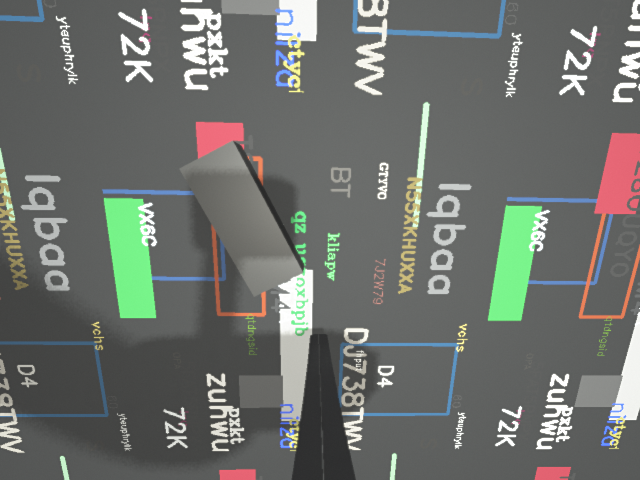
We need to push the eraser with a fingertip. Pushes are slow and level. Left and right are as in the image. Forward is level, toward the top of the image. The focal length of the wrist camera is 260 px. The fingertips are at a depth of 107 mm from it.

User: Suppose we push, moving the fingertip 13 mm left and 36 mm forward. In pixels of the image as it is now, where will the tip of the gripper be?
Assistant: (285, 254)

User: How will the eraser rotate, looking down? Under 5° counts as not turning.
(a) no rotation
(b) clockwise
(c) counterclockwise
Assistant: c

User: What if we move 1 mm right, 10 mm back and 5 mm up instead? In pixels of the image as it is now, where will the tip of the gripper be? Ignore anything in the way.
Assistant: (321, 370)

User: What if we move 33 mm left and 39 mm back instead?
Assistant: (244, 421)

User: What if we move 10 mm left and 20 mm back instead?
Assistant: (295, 382)
